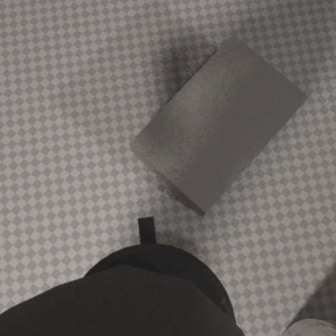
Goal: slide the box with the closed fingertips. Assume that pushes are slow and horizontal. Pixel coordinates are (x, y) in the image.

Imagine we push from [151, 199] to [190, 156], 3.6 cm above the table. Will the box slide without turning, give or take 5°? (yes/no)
yes
